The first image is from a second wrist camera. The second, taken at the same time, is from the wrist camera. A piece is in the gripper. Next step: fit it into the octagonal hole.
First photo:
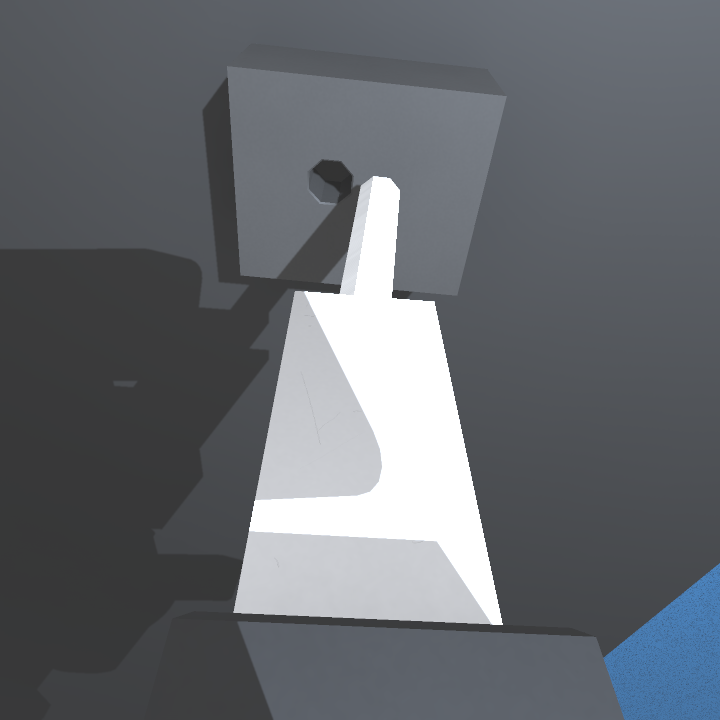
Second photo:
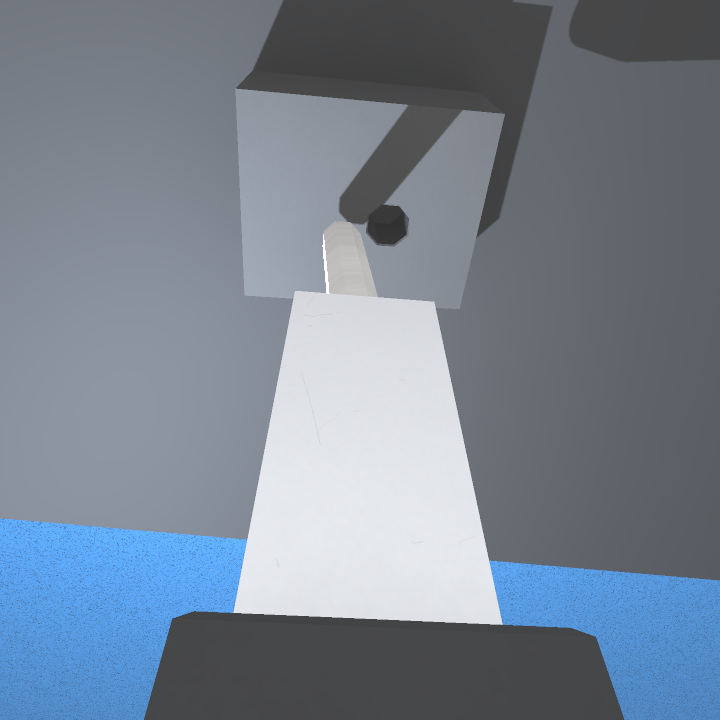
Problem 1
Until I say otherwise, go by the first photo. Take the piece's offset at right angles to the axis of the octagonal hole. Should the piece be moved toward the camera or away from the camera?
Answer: away from the camera
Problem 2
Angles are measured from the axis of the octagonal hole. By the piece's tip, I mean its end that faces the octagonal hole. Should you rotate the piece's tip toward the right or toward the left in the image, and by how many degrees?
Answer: Toward the left, 3°
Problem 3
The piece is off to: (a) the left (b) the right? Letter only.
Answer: b
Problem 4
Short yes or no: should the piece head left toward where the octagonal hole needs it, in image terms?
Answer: Yes
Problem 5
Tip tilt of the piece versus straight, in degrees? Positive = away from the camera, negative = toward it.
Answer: -4°
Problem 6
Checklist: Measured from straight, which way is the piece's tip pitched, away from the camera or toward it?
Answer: The tip is pitched 4° toward the camera.
